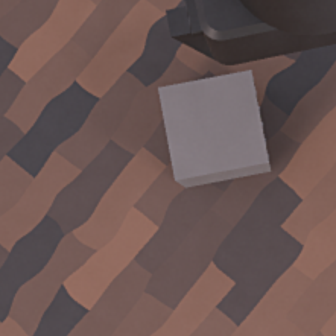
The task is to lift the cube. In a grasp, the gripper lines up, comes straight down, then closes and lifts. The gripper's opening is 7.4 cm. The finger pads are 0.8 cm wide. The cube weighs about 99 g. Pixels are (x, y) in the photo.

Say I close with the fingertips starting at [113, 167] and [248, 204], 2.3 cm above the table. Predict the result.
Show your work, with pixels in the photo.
Way in: clear.
The fingers overlap it by 2.5 cm from their tips.
They meet a corner or a slope.
That's too steep for friction to hold.
Answer: It slips out as the fingers close.
